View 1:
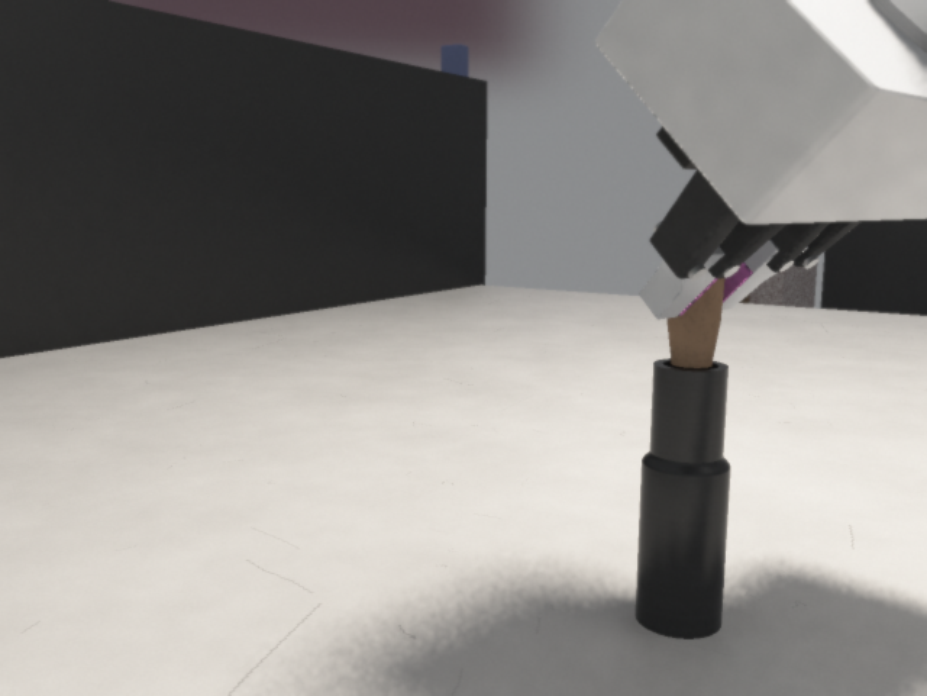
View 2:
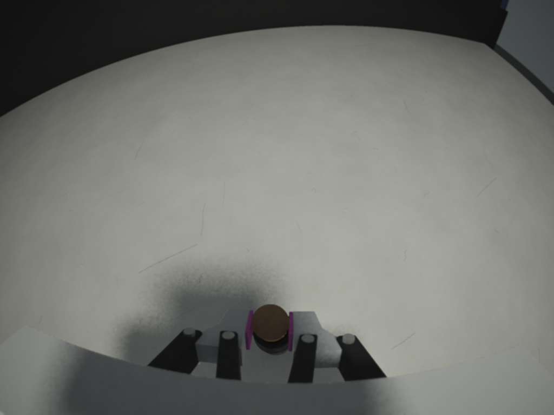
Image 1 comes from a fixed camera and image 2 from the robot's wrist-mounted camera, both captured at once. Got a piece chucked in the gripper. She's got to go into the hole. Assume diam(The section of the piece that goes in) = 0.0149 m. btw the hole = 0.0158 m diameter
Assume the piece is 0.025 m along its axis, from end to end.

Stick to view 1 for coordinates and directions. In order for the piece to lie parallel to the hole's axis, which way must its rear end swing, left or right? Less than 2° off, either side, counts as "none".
none

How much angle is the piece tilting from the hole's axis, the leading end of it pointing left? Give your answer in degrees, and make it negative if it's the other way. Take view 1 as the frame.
-0.1

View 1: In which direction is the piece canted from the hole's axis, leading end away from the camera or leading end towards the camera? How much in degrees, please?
Towards, 0.1°

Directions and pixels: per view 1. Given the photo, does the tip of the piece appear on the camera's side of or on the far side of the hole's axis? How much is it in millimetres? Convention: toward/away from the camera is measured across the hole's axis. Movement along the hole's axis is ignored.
Camera's side, 0.1 mm

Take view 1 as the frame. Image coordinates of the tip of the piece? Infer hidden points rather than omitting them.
x=691, y=364

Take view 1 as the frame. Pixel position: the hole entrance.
x=690, y=364

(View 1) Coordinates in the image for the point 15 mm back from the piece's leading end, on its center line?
x=694, y=312

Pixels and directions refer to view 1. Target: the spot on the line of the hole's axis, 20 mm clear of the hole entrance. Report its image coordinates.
x=694, y=295

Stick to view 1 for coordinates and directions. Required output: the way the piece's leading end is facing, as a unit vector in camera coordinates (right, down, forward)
[-0.01, 0.99, 0.17]

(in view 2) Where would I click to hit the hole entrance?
x=272, y=328

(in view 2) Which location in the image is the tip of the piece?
x=272, y=328

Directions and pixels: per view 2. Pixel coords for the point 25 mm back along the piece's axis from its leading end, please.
x=270, y=322

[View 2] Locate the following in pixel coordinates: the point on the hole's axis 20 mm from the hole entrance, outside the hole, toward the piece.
x=270, y=323

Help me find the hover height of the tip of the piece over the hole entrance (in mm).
0.2 mm

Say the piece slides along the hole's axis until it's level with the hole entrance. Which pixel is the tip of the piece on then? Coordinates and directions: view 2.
x=272, y=328

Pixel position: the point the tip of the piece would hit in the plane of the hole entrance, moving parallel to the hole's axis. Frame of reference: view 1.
x=691, y=364
